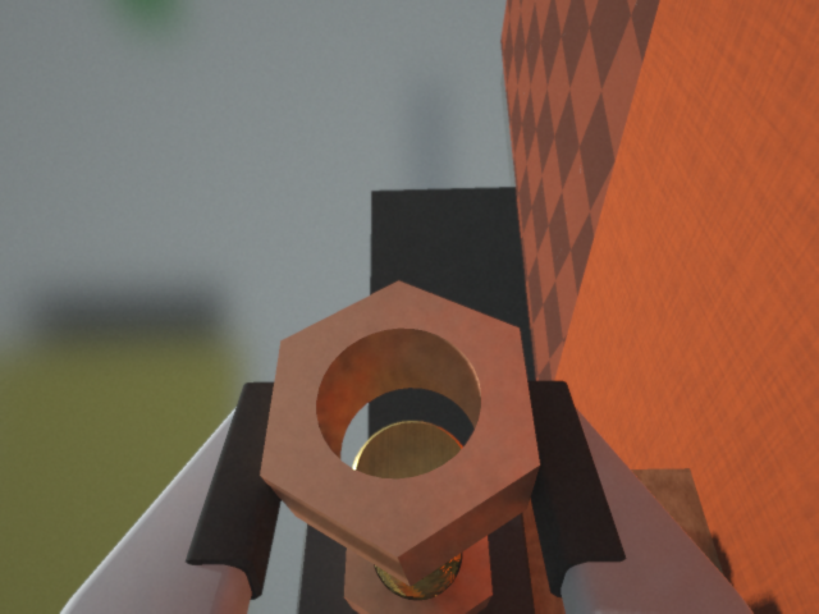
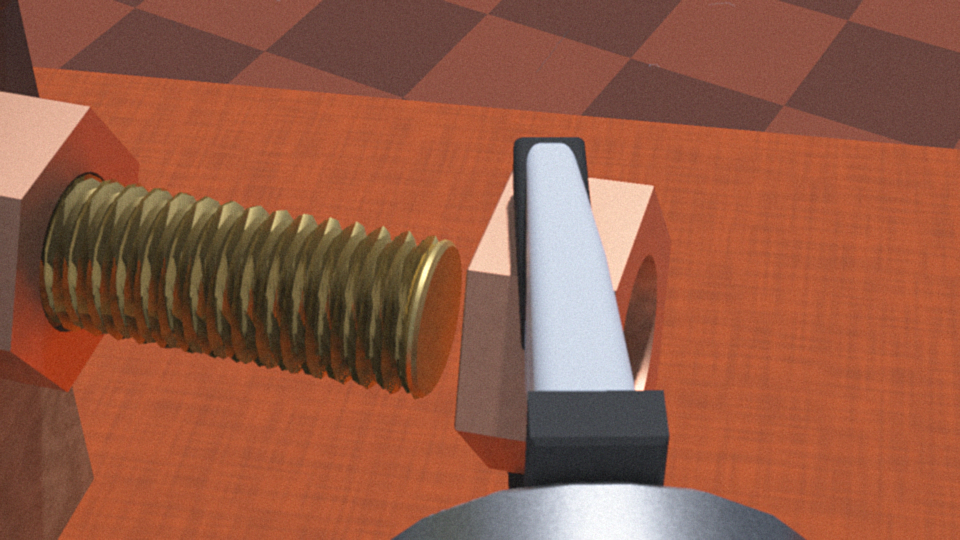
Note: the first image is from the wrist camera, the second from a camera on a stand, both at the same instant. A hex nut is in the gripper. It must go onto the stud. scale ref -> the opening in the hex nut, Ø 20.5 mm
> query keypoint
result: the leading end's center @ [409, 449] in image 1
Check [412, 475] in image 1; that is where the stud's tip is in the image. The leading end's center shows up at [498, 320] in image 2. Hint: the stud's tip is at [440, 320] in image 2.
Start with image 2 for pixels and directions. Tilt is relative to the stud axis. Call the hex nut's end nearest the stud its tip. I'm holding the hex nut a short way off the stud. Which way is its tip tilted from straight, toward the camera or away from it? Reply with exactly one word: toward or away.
away
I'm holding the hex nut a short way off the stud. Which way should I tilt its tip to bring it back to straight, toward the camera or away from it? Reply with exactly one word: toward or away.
toward
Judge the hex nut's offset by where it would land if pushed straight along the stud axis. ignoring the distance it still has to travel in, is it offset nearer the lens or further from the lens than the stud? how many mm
further from the lens, 0.9 mm
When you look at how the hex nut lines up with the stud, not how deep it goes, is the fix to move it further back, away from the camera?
No
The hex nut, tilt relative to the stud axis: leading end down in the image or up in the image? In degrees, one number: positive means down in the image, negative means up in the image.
2
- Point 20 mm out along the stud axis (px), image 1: [408, 421]
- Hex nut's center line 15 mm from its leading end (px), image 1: [399, 404]
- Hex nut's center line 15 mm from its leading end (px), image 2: [621, 338]
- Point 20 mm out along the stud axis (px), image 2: [602, 350]
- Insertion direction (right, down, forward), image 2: [-0.96, -0.17, 0.22]
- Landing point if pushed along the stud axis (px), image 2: [443, 310]
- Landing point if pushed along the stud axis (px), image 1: [410, 466]
